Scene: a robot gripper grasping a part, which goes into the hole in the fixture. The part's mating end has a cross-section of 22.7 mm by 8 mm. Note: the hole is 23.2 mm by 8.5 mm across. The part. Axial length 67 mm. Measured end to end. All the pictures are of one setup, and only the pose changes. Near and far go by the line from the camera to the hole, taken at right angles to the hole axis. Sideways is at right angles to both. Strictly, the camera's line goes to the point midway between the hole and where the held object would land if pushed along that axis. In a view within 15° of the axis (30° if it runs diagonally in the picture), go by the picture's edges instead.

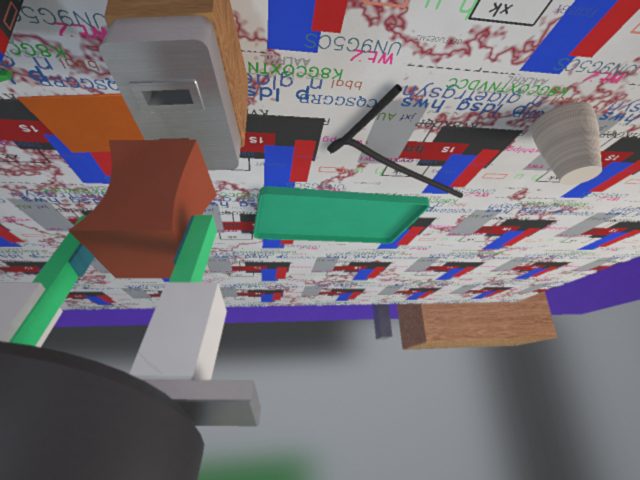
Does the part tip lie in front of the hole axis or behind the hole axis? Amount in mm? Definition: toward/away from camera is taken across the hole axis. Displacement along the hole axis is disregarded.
behind, 8 mm
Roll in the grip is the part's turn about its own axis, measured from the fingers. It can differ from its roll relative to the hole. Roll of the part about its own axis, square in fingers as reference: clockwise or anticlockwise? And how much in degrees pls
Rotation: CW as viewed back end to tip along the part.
0°

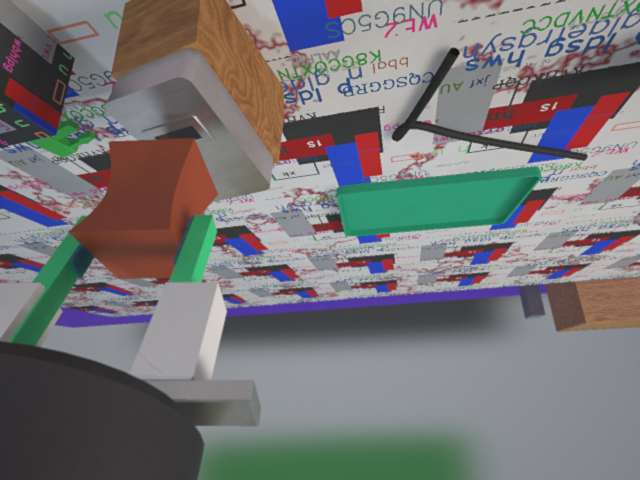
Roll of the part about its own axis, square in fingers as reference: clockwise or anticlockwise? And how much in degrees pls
anticlockwise, 2°
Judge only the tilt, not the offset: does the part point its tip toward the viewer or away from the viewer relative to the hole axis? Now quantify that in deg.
away, 3°

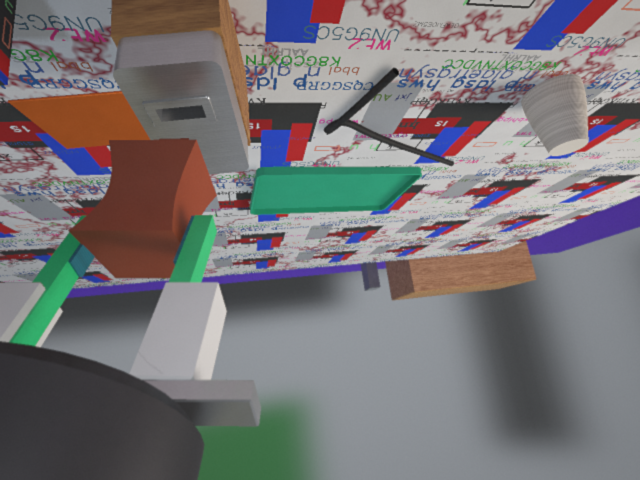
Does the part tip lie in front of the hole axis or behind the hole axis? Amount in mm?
behind, 4 mm
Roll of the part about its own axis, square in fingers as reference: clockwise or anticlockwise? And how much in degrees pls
0°
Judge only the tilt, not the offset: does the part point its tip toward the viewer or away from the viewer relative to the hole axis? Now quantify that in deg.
away, 4°

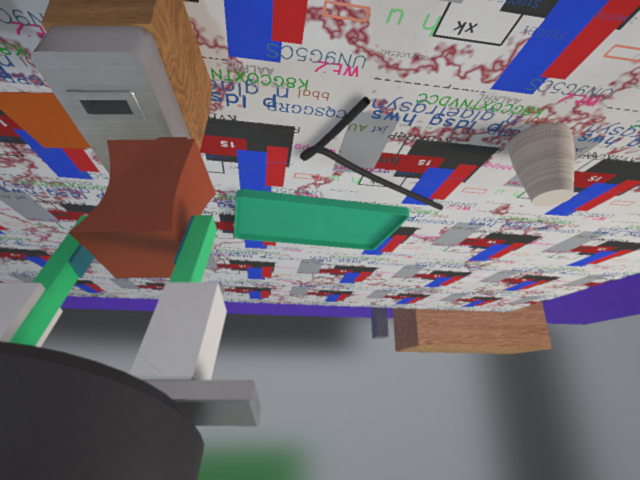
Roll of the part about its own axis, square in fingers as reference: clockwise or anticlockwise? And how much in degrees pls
0°

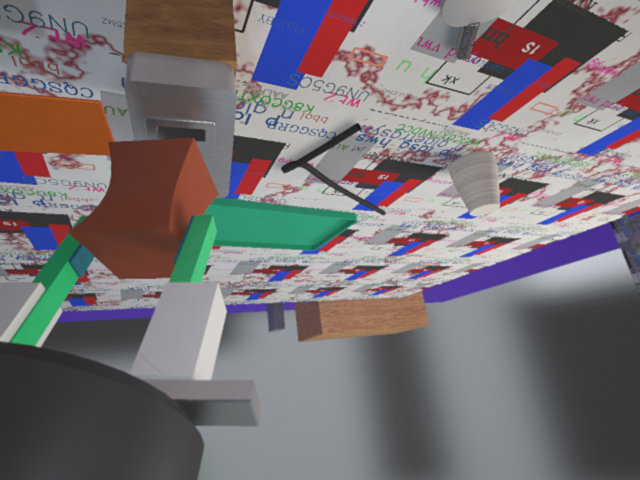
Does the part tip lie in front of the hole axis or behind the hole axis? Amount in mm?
behind, 1 mm
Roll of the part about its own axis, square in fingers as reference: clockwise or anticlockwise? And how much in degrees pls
anticlockwise, 3°

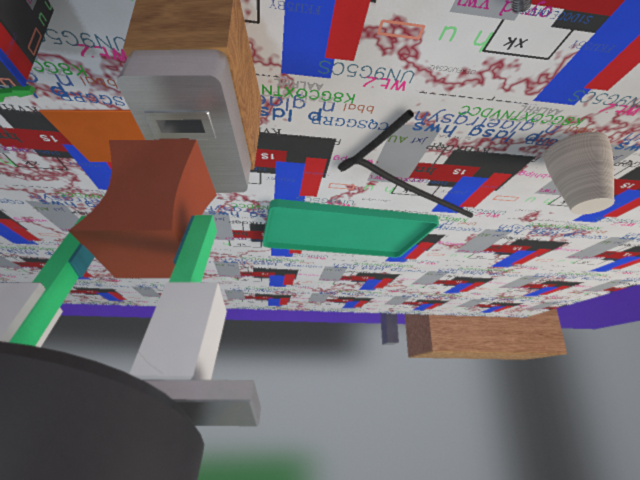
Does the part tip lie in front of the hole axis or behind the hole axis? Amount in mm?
0 mm
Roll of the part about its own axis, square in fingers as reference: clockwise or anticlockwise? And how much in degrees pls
0°
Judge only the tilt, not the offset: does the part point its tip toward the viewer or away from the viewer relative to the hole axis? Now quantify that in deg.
0°

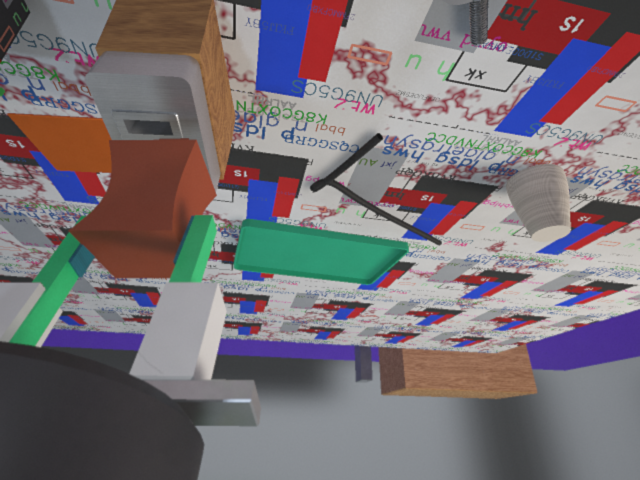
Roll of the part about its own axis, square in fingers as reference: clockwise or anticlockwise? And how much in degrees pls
0°
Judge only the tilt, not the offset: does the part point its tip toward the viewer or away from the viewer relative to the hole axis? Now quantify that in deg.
toward, 5°

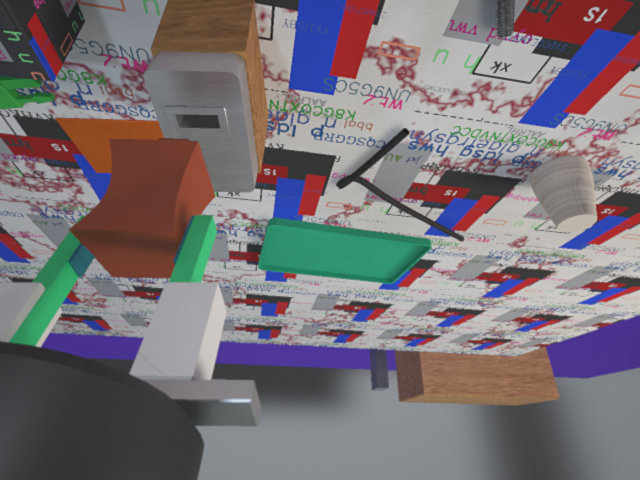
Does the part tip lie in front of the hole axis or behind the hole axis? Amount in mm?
in front, 2 mm
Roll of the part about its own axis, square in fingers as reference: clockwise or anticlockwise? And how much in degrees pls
clockwise, 2°
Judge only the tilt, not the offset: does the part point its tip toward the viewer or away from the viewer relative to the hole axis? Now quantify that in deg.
toward, 6°
